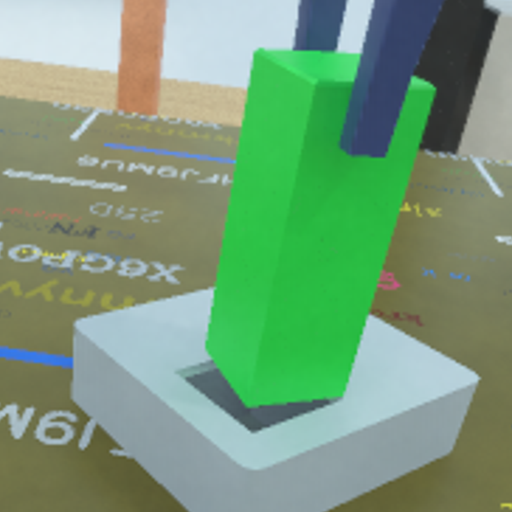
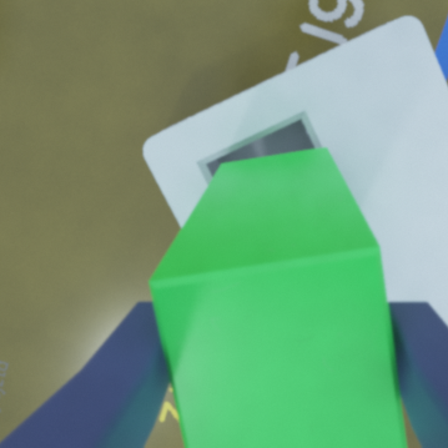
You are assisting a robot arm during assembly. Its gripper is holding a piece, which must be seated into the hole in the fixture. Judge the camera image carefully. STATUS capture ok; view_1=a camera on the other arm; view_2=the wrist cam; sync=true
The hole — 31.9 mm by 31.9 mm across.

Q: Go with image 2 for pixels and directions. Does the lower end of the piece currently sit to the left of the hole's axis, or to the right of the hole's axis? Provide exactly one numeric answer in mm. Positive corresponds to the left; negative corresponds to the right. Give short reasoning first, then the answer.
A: Tip at (282, 205), hole at (276, 189)
Gap along the axis ≈ 2.6 mm
Pushed straight in, it lands at (282, 203)
Its miss has a component of 6.1 px to the right
Scale that way ≈ 3.3 px/mm
Offset = 6.1 / 3.3 = 1.8 mm
Answer: -1.8

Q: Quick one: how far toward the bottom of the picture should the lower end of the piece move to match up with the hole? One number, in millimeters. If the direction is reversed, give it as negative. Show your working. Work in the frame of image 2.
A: Tip at (282, 205), hole at (276, 189)
Gap along the axis ≈ 2.6 mm
Pushed straight in, it lands at (282, 203)
Its miss has a component of 13.9 px toward the bottom of the picture
Scale that way ≈ 3.22 px/mm
Offset = 13.9 / 3.22 = 4.3 mm
Answer: -4.3

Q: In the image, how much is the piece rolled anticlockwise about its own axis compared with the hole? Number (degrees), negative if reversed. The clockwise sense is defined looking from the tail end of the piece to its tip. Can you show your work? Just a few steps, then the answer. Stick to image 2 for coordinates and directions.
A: Across its tip, its midline runs from (233, 213) to (331, 197)
Matched to the hole, that would run from (238, 225) to (327, 184)
So it's rolled about 16° clockwise
Answer: -16

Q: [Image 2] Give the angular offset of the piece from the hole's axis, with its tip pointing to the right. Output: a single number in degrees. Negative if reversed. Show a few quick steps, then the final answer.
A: Tip at (282, 205)
50 mm back along its center line: (282, 271)
If it were straight, that would be at (289, 268)
The difference has a component of 6.6 px to the left
At about 4.92 px/mm, that's 6.6 / 4.92 = 1.3 mm
Its tail end leans asin(1.3 / 50) = 1° that way, so its tip points to the right
Answer: 1

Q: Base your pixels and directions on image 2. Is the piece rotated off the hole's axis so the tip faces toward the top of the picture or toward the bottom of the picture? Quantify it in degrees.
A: Up, 1 deg

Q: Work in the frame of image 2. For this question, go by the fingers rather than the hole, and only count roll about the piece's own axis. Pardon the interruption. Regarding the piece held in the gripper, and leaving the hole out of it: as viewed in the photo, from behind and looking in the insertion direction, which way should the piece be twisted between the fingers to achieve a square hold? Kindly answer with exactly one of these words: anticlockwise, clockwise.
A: clockwise
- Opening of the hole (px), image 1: (258, 385)
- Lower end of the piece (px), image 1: (271, 374)
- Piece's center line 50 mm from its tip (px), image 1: (309, 212)
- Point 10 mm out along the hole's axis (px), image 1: (263, 355)
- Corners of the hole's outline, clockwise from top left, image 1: (183, 372), (262, 349), (334, 397), (253, 427)
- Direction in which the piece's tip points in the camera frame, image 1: [-0.11, 0.80, 0.59]
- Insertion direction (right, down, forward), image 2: [-0.03, -0.16, 0.99]
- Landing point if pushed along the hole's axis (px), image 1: (270, 381)

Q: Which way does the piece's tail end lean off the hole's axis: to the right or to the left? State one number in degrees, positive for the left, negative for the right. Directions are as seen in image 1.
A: -1
